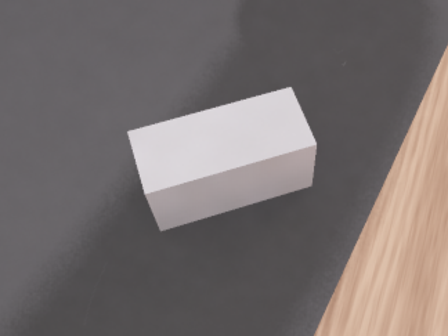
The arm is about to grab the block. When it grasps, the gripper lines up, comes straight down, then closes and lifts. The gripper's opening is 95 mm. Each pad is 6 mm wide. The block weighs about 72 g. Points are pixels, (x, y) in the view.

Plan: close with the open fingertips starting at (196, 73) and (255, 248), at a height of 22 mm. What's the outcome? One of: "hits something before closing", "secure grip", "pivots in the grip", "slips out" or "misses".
secure grip
